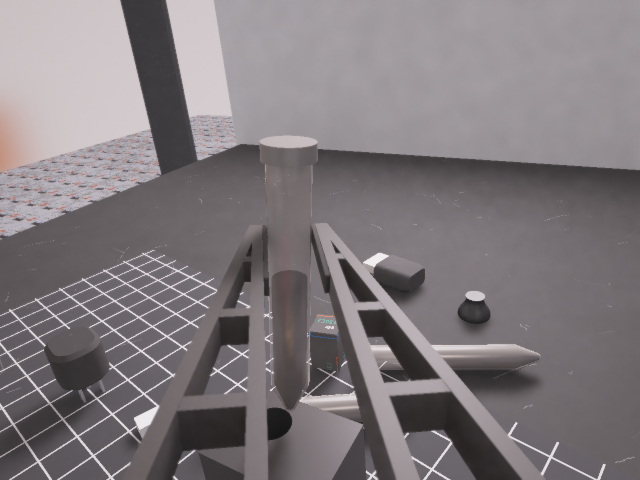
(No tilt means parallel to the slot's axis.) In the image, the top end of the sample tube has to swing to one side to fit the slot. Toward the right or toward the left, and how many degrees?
Toward the left, 6.0°

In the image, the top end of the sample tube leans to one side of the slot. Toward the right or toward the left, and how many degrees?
Toward the right, 6.0°

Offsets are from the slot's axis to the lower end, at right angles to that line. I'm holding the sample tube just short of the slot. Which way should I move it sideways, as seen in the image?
Left.
